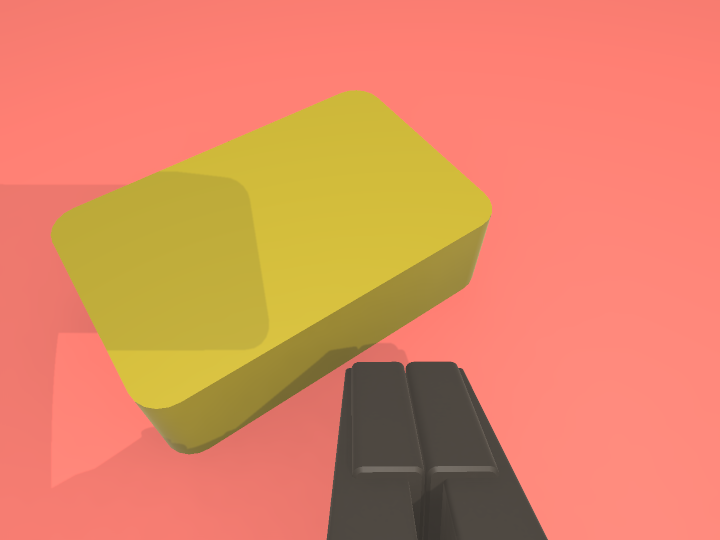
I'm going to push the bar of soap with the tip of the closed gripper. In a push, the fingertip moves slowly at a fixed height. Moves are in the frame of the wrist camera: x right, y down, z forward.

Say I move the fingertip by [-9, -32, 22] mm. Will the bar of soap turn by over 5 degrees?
Yes

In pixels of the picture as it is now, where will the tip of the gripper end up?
[353, 253]

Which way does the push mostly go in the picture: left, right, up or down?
up

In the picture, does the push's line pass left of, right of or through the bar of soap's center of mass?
Right of it
